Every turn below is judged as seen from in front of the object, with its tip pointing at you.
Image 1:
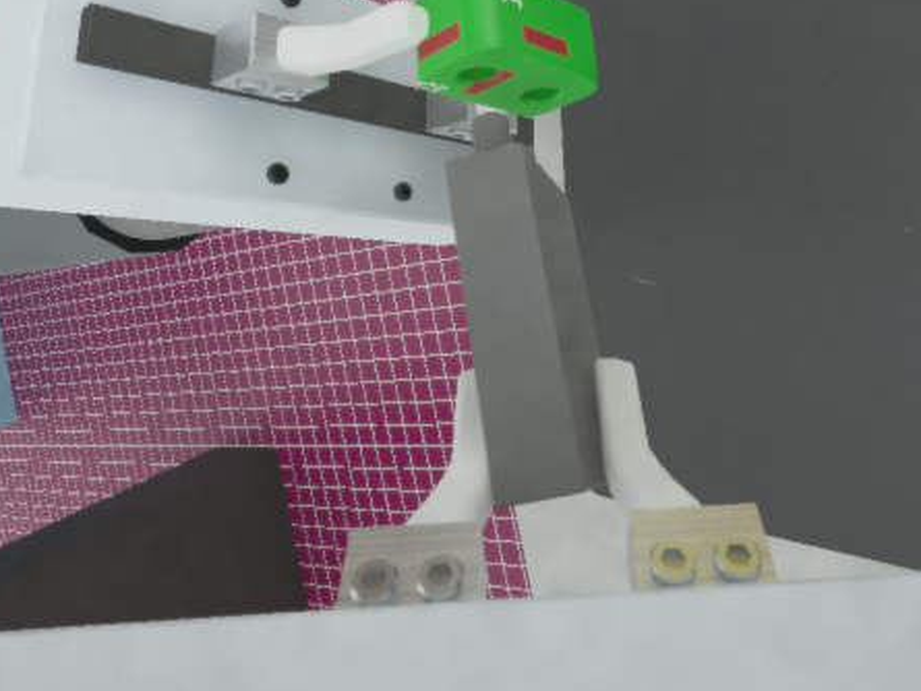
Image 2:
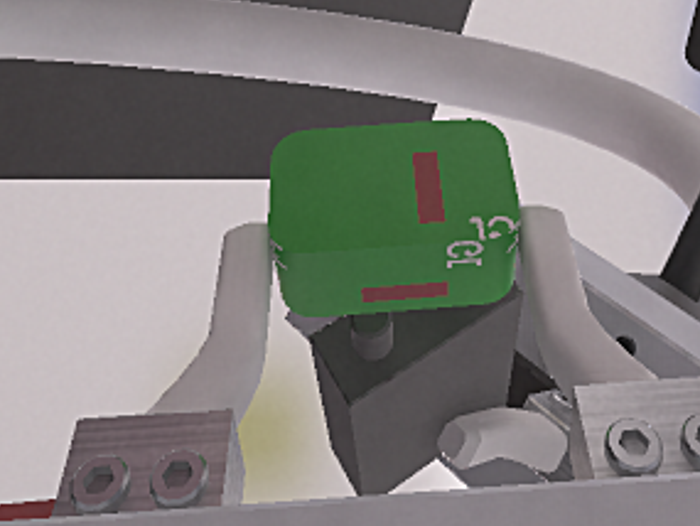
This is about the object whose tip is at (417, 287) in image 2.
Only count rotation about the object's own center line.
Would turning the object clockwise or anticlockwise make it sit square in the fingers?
Anticlockwise
